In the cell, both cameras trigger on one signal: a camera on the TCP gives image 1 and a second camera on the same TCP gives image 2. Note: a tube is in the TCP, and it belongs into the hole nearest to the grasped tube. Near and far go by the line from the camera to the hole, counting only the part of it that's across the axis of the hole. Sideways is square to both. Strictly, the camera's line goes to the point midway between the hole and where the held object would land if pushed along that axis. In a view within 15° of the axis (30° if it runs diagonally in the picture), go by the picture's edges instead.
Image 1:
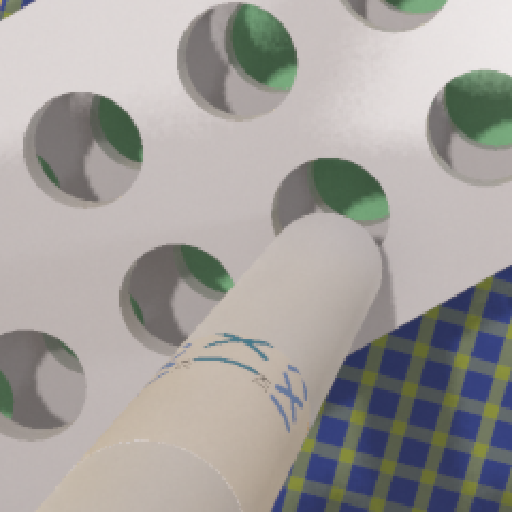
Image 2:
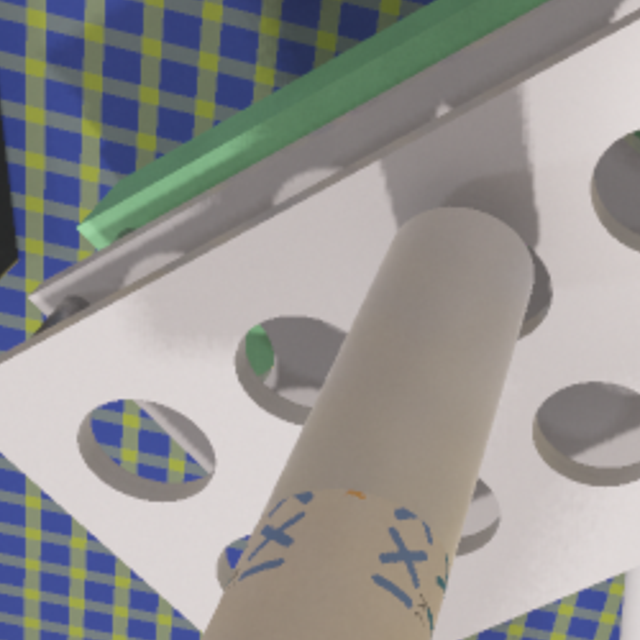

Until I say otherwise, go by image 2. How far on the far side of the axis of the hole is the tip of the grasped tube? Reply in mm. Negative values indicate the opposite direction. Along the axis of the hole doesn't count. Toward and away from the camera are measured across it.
-6.6
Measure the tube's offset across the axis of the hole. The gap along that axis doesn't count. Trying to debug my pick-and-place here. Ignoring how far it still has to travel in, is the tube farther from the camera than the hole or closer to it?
Closer
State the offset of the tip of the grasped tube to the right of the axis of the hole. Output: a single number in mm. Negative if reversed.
-3.1
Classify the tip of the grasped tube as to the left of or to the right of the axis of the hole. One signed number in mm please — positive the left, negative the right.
+3.1
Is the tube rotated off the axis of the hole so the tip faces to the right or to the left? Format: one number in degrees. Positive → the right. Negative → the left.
0
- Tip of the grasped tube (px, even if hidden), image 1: (326, 266)
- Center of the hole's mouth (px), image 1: (330, 215)
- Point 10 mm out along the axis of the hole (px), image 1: (317, 234)
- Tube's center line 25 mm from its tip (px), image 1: (287, 325)
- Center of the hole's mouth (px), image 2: (478, 287)
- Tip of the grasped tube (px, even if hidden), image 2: (463, 263)
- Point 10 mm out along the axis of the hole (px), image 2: (463, 330)
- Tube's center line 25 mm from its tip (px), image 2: (416, 387)
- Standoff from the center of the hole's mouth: 5.1 mm
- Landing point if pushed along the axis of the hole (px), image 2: (471, 243)
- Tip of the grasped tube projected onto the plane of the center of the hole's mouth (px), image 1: (333, 256)
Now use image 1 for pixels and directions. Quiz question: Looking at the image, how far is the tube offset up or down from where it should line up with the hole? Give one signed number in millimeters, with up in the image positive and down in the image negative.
-7.3 mm
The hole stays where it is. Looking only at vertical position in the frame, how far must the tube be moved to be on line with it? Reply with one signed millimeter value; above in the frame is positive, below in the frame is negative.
+7.3 mm
